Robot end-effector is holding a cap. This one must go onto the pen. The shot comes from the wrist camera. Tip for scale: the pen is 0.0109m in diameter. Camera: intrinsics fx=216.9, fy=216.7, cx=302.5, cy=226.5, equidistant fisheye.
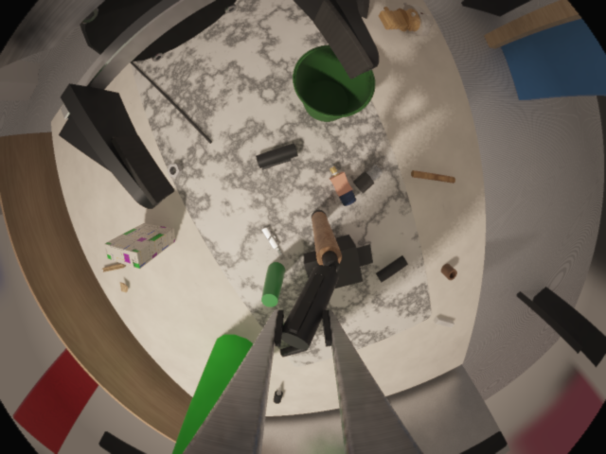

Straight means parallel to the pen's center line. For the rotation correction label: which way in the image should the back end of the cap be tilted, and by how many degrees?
Right, 27°
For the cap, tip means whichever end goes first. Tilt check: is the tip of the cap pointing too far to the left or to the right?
right
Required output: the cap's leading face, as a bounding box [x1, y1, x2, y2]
[313, 264, 338, 283]
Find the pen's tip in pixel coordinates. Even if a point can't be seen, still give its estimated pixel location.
(333, 275)
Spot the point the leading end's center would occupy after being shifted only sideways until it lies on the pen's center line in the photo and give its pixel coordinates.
(335, 280)
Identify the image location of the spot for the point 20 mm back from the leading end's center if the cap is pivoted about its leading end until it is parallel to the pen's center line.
(329, 295)
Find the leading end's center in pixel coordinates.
(325, 274)
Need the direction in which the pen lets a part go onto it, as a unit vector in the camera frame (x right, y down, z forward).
[0.00, -0.30, 0.95]
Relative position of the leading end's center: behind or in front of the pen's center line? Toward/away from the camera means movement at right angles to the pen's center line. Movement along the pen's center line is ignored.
in front
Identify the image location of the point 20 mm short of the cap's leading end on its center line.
(312, 302)
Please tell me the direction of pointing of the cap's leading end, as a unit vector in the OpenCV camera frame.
[0.39, -0.57, 0.72]
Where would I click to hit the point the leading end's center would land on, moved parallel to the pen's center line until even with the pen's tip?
(324, 268)
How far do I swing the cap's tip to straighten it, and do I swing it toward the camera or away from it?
14°, away from the camera
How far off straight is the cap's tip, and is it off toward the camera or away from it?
14°, toward the camera
